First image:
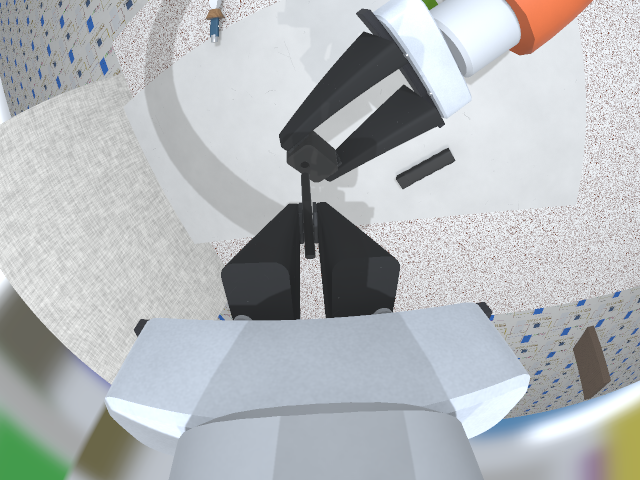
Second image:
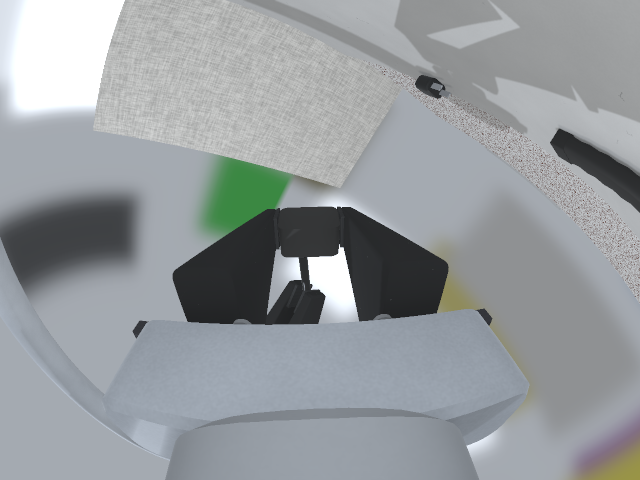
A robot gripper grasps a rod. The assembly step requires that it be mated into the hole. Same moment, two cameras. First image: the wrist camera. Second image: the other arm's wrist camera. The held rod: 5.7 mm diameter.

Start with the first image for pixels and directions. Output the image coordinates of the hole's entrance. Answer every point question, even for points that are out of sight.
(304, 165)
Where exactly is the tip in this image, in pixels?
(305, 175)
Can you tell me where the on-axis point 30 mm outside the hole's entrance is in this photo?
(306, 199)
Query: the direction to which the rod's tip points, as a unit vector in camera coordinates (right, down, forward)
[-0.08, -0.88, 0.47]
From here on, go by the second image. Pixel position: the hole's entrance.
(302, 242)
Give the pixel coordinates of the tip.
(302, 255)
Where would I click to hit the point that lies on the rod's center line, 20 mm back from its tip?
(305, 277)
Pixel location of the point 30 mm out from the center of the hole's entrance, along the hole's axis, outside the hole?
(304, 278)
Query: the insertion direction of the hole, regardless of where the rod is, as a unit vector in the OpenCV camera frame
[0.00, -0.81, -0.59]
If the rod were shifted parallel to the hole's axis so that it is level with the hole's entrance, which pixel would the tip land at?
(302, 242)
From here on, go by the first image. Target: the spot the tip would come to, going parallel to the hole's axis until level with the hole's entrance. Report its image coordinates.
(304, 165)
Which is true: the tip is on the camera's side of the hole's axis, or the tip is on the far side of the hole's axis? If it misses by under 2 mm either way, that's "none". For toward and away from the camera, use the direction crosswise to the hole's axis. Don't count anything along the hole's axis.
none
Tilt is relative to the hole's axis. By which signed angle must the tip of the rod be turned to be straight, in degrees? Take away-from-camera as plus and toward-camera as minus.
+2.3°
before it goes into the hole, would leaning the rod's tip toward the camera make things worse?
yes
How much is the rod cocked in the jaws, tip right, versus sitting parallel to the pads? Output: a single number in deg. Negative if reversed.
-1.1
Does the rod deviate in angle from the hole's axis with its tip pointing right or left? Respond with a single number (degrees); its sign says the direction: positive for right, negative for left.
-1.1
